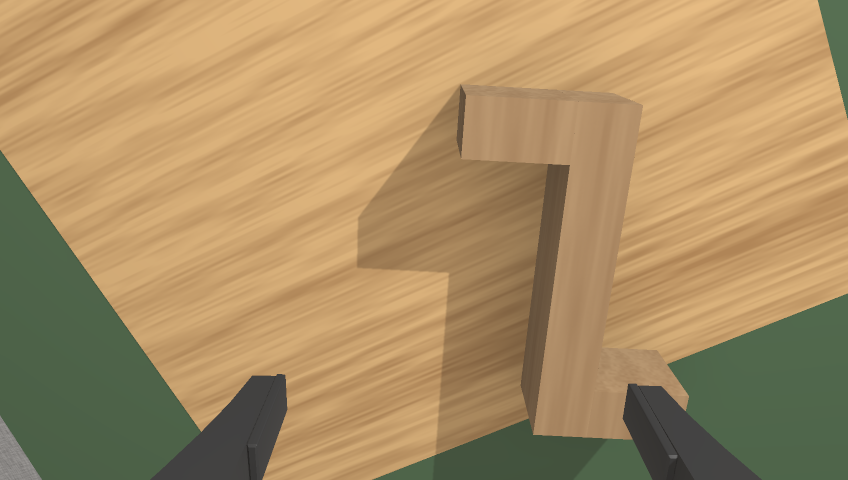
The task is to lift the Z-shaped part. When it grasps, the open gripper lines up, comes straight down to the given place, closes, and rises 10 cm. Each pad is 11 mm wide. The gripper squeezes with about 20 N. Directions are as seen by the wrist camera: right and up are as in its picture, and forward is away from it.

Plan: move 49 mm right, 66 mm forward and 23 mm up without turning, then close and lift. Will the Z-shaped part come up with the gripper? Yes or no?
Yes
